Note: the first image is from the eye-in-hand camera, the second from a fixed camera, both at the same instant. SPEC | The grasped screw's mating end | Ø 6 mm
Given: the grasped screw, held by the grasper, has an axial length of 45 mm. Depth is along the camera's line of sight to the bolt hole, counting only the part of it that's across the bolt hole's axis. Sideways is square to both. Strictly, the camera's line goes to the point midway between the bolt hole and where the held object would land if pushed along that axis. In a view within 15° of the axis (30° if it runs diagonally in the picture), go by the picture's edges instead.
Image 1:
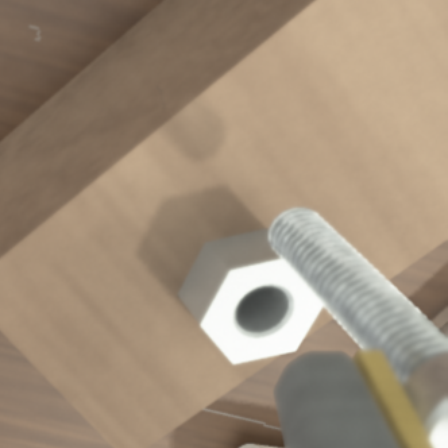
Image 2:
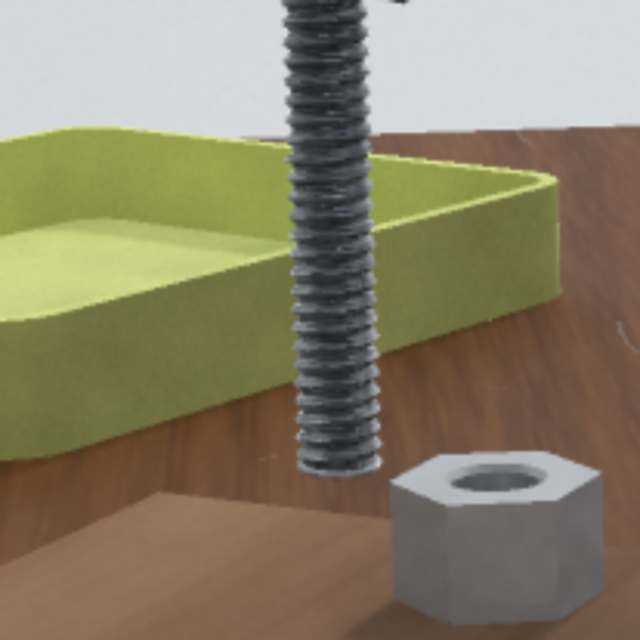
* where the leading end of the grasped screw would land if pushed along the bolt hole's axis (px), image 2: (341, 496)
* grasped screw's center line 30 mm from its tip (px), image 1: (410, 350)
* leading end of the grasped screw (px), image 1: (292, 229)
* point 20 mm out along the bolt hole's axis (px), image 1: (335, 392)
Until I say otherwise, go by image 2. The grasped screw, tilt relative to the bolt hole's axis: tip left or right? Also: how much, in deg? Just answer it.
left, 1°
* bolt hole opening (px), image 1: (263, 311)
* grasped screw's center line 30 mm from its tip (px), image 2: (325, 43)
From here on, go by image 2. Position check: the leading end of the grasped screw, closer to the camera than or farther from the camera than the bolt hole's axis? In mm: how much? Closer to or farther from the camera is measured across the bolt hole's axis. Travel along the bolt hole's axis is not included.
closer, 3.6 mm
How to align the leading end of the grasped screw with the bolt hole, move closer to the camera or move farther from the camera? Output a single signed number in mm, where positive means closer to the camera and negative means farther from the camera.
-3.6
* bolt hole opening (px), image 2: (496, 477)
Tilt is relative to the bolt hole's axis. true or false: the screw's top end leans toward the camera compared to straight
true
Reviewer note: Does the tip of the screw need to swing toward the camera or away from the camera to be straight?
The tip needs to swing 2° toward the camera.
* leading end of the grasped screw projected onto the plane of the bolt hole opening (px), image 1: (285, 223)
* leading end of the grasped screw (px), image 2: (339, 468)
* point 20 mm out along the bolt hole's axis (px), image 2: (487, 203)
